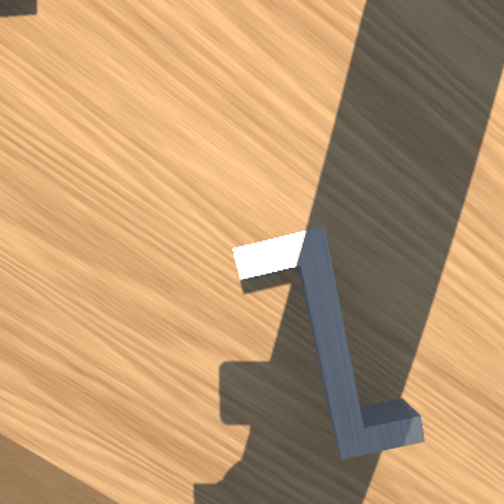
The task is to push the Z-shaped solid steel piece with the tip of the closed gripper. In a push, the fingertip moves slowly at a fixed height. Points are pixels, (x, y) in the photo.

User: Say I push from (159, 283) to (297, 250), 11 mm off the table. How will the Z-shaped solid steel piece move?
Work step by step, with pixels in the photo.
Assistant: In the photo, it goes mostly right.
The center of mass is at (330, 345).
The push's line passes above the center of mass.
Pushing right, above the center of mass, turns it clockwise.
Answer: It slides, and turns clockwise by about 25° (seen from above).
